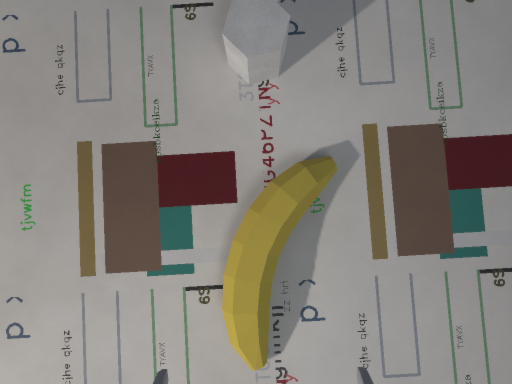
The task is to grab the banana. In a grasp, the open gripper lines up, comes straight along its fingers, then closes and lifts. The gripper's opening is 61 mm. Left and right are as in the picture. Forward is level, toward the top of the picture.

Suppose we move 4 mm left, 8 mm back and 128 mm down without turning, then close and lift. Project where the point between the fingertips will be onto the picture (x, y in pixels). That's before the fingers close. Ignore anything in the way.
(254, 311)

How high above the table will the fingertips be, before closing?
6 mm

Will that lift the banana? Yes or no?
Yes
